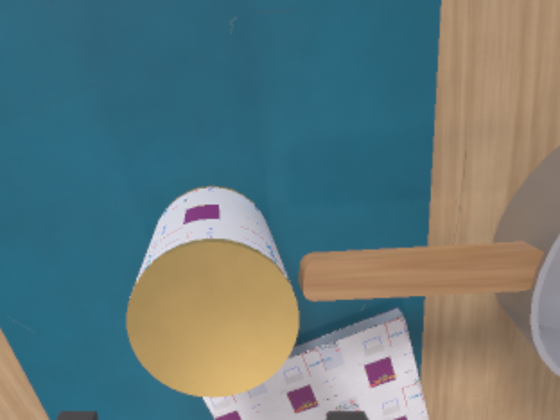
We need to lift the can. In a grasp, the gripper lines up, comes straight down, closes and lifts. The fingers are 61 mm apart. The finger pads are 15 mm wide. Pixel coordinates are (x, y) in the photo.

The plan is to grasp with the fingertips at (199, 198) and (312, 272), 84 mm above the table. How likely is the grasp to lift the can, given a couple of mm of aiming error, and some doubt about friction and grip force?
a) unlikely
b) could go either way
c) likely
a
